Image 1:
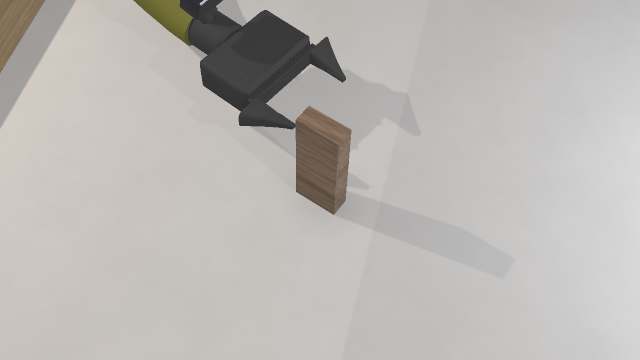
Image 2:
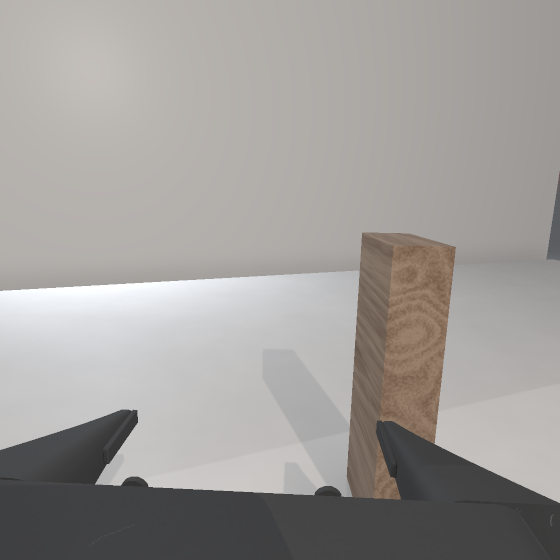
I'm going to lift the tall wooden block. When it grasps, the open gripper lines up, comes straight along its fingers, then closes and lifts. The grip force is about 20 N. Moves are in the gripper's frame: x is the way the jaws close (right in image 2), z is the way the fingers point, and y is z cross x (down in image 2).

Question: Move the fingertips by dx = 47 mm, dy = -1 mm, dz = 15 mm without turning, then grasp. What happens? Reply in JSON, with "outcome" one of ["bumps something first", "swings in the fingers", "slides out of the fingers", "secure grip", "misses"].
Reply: {"outcome": "misses"}

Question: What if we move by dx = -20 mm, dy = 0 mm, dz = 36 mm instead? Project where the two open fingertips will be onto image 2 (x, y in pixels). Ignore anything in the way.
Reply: [119, 365] and [304, 372]

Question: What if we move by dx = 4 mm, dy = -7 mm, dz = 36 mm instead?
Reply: [181, 348] and [369, 355]

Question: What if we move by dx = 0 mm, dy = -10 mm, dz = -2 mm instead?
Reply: [134, 386] and [380, 396]

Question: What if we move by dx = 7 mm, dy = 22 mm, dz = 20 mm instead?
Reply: [180, 445] and [380, 454]
